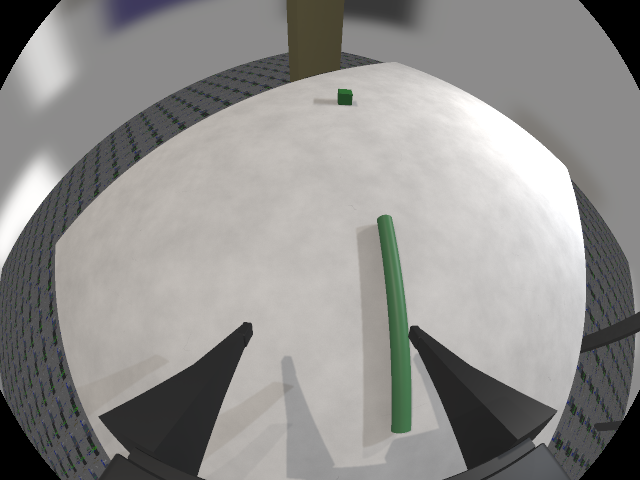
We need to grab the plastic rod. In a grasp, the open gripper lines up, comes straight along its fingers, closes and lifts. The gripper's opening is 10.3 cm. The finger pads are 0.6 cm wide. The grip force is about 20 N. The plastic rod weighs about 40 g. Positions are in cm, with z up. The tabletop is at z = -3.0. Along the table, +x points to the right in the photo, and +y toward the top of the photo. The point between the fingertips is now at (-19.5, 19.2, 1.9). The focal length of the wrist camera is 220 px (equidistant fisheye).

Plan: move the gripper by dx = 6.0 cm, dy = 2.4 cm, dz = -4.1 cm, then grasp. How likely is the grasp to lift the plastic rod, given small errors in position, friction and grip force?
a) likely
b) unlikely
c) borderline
a

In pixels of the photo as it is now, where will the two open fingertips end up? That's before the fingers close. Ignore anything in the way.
(338, 308) and (445, 304)
